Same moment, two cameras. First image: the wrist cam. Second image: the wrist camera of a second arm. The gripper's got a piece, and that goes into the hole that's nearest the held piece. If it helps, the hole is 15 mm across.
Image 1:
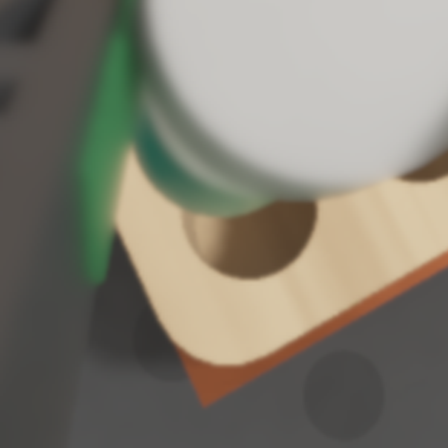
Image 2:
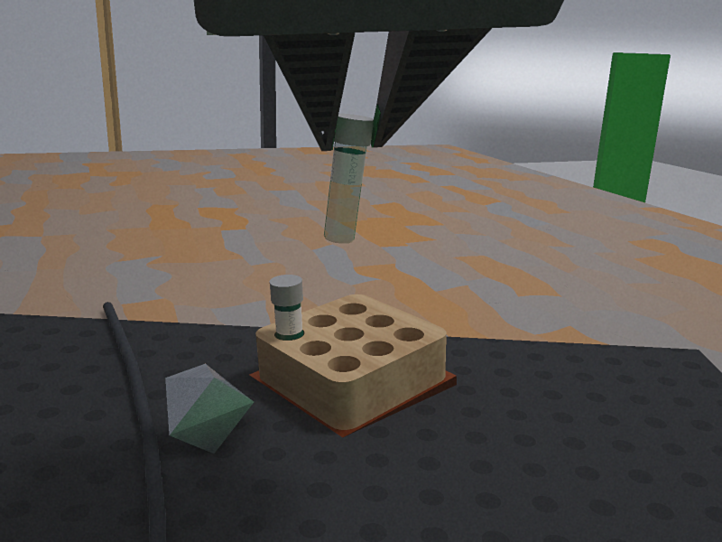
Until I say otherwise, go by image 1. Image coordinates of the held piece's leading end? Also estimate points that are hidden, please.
[218, 123]
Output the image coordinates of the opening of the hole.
[249, 206]
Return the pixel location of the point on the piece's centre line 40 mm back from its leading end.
[299, 32]
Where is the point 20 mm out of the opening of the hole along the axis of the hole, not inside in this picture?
[241, 190]
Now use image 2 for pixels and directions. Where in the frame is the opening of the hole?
[344, 363]
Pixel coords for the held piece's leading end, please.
[338, 239]
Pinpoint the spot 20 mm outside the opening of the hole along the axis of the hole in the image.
[342, 323]
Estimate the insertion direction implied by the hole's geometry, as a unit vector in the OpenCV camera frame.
[0.02, 0.93, 0.36]
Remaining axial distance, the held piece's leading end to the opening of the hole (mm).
58.8 mm
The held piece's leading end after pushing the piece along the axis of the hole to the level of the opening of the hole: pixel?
[343, 362]
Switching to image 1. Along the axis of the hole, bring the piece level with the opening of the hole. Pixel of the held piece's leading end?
[249, 192]
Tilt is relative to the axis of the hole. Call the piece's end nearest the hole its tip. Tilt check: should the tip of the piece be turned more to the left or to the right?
right
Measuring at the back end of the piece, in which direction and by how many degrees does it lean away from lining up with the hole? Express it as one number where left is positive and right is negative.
-9.0°
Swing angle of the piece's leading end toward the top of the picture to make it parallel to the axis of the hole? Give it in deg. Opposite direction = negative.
-0.8
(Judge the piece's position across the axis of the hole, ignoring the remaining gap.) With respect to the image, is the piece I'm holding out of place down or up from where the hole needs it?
up
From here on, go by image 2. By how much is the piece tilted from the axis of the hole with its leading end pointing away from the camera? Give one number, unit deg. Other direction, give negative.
-0.9
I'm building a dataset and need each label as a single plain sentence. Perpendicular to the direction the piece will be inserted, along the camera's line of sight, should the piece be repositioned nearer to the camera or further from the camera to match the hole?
It should be repositioned nearer to the camera.
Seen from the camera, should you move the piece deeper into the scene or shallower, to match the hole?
Shallower
